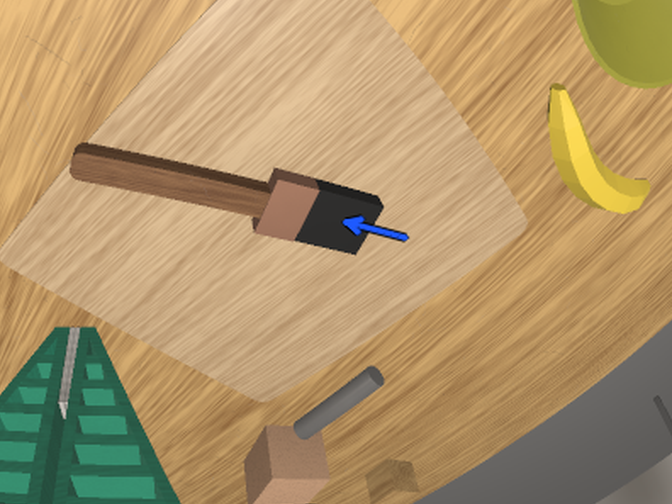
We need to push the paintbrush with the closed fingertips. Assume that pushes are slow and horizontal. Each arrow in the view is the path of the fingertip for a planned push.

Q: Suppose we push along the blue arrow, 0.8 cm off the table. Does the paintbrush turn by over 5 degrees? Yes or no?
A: No
